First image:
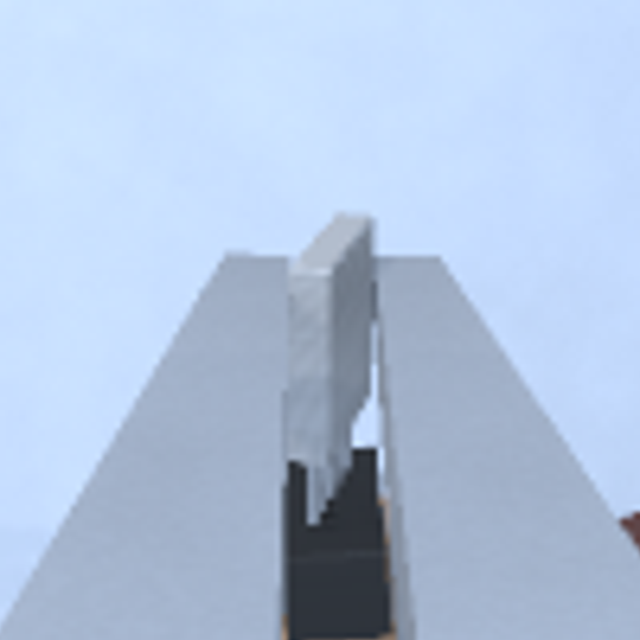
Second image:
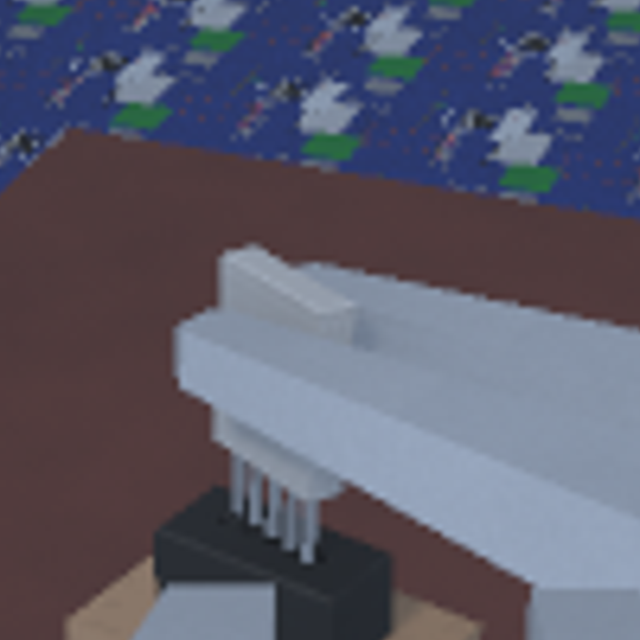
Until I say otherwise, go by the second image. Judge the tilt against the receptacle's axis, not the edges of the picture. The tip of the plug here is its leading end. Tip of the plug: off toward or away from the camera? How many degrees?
Toward, 5°

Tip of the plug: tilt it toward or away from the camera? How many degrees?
Away, 5°

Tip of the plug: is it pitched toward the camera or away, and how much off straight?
Toward, 5°

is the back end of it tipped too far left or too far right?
right

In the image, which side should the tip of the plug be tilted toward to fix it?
Right

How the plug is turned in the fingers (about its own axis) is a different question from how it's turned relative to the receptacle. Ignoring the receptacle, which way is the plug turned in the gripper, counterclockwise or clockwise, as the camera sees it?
It's turned clockwise in the gripper.

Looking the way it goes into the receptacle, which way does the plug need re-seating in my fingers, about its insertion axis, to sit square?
Counterclockwise

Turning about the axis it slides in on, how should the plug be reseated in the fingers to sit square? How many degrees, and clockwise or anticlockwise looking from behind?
17 degrees anticlockwise

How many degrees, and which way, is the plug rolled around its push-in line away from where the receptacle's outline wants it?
17° clockwise.

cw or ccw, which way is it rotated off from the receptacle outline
cw

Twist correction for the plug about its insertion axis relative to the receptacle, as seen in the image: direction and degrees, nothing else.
counterclockwise 17°
